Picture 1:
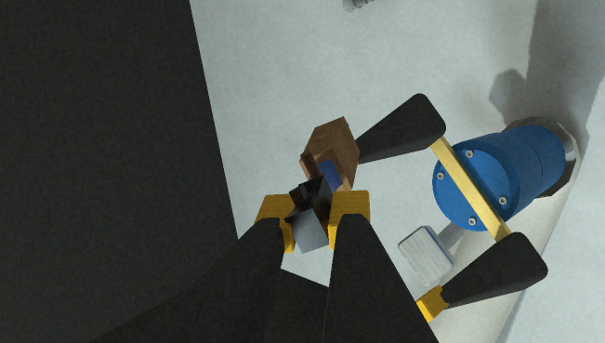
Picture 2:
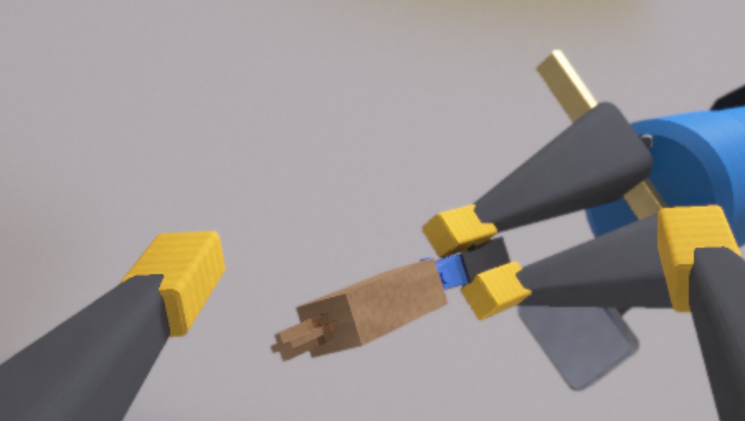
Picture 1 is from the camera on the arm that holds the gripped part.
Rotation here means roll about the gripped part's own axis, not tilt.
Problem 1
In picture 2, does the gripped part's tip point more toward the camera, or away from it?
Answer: toward

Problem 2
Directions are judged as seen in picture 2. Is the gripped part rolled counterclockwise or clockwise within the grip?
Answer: clockwise

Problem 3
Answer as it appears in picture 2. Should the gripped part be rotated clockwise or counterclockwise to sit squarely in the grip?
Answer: counterclockwise

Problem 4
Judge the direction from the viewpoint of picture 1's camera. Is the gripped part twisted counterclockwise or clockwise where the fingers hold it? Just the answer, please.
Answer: counterclockwise
